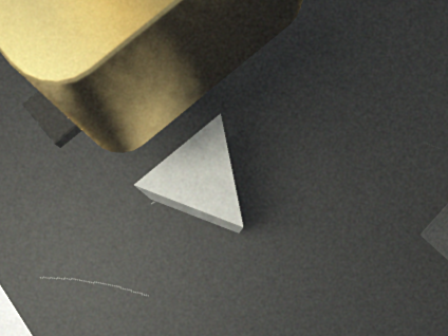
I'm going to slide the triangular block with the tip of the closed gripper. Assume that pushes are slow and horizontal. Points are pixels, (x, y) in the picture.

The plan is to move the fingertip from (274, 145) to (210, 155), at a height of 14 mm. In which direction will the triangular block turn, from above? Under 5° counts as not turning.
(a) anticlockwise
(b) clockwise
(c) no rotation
a
